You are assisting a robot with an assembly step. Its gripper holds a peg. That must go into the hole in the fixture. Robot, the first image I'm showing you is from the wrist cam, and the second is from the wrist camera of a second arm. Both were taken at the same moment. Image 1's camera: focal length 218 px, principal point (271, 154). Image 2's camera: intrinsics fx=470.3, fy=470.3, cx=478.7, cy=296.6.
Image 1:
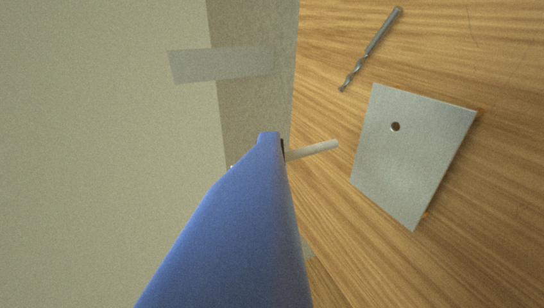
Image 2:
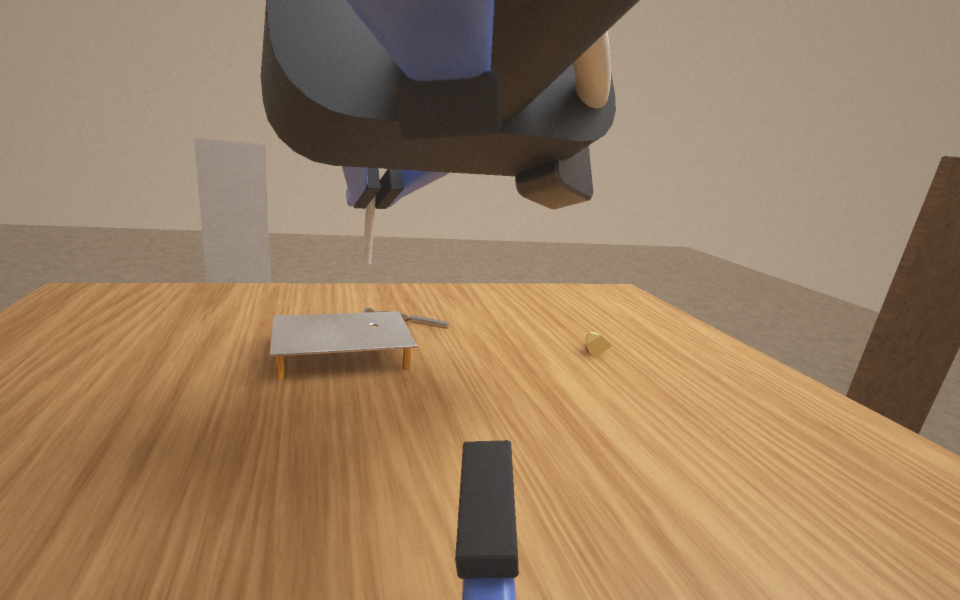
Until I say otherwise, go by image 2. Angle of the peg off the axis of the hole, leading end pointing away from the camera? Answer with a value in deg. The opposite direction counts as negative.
1

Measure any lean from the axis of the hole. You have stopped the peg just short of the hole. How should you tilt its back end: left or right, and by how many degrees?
Left, 2°

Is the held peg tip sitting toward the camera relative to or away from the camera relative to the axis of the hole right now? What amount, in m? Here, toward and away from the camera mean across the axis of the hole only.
Away, 0.006 m

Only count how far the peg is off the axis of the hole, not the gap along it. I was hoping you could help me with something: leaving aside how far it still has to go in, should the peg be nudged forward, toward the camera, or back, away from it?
forward
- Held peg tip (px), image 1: (335, 143)
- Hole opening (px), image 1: (394, 126)
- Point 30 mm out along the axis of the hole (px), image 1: (361, 136)
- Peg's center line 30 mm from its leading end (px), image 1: (295, 154)
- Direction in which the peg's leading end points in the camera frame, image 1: [0.87, -0.23, 0.43]
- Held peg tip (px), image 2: (366, 263)
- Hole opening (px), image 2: (373, 325)
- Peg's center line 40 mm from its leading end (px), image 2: (370, 205)
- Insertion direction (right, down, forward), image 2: [-0.10, 0.94, 0.32]
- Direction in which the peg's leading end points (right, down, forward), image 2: [-0.15, 0.93, 0.33]
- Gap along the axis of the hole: 0.043 m
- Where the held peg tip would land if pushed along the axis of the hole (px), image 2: (364, 321)
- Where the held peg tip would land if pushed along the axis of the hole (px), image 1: (383, 129)
